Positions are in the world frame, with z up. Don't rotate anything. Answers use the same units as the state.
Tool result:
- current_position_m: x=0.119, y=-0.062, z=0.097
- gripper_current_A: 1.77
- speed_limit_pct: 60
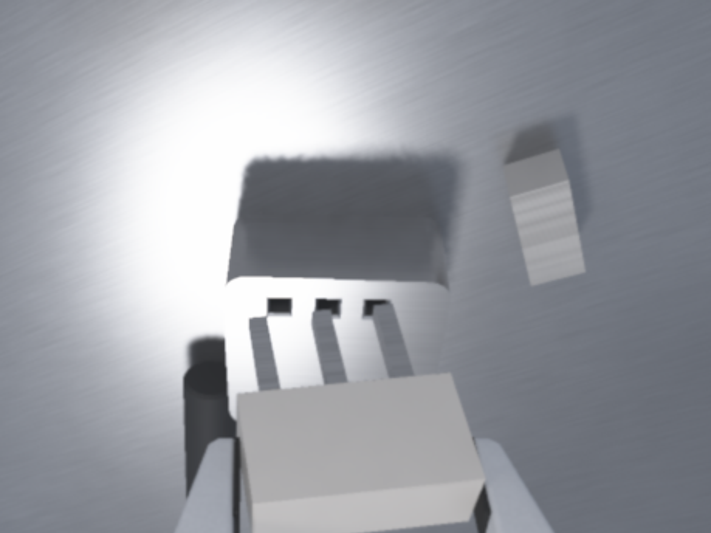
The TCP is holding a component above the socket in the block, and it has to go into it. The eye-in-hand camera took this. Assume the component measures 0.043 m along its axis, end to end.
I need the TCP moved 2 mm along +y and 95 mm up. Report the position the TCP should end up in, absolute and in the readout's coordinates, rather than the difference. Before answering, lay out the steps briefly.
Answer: Now at x=0.119, y=-0.062, z=0.097
Move by x=0.000, y=0.002, z=0.095
x: 0.119 + 0.000 = 0.119
y: -0.062 + 0.002 = -0.060
z: 0.097 + 0.095 = 0.192
Answer: x=0.119, y=-0.060, z=0.192
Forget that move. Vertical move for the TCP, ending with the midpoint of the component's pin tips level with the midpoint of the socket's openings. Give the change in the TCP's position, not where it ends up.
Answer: x=0.000, y=0.000, z=-0.042
